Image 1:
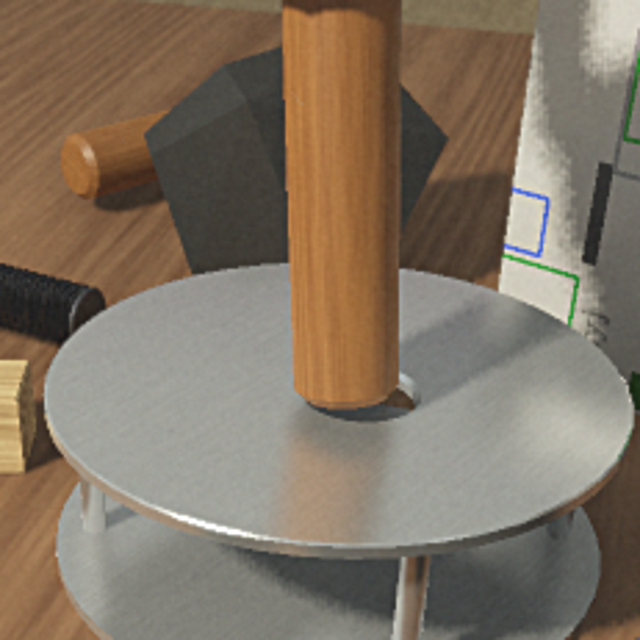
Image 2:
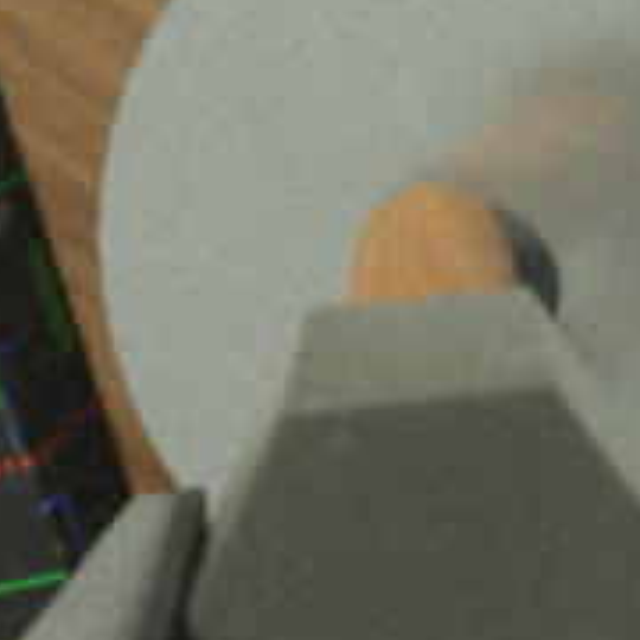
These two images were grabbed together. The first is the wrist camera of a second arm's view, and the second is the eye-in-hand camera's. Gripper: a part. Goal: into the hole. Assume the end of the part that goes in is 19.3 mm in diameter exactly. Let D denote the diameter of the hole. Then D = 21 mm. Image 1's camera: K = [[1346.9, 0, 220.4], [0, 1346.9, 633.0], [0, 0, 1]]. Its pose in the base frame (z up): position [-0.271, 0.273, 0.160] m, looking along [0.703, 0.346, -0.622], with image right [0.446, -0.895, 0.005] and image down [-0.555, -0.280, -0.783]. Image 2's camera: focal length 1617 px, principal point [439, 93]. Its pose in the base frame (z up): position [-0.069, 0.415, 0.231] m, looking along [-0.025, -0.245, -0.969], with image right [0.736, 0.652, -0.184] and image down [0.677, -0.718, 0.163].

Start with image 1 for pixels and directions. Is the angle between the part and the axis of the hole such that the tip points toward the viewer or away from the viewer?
Toward
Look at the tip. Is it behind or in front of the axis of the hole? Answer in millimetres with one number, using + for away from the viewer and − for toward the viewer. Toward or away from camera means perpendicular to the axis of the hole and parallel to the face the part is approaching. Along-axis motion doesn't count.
-6.4
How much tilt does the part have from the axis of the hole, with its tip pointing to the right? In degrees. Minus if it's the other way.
+5
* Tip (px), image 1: [345, 395]
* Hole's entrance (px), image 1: [361, 392]
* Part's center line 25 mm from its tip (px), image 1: [344, 258]
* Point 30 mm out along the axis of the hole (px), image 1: [373, 239]
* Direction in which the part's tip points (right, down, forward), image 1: [0.05, 0.88, 0.47]
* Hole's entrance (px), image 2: [475, 293]
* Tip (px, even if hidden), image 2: [432, 258]
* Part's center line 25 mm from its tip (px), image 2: [433, 317]
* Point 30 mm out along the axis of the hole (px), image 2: [429, 372]
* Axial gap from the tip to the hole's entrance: 2.6 mm
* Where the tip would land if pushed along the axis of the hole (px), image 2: [436, 253]
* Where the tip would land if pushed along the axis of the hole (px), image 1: [345, 407]
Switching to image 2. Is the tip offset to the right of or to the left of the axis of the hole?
Left
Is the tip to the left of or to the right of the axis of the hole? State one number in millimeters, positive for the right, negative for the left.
-4.9
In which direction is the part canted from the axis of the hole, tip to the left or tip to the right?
Left
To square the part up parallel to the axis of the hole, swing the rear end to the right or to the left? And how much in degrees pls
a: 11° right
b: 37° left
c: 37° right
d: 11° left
d
